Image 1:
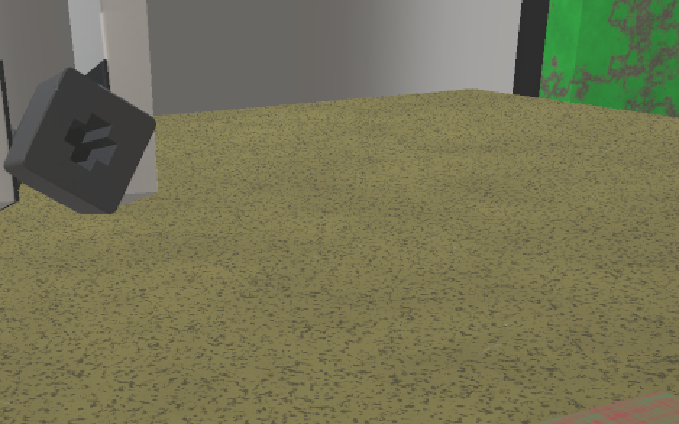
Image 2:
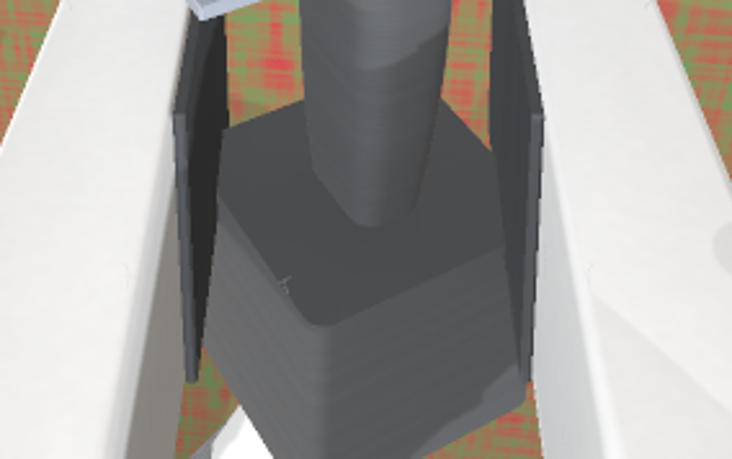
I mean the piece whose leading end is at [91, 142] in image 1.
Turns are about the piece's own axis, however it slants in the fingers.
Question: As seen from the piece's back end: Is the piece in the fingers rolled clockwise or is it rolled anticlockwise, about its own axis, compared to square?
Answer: Anticlockwise
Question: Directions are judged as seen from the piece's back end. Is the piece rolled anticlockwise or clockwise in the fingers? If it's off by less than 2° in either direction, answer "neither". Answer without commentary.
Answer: Anticlockwise
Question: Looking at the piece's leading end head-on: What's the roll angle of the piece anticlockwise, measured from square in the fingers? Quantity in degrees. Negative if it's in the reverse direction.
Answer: -31
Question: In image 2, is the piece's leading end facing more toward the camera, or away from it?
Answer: Away
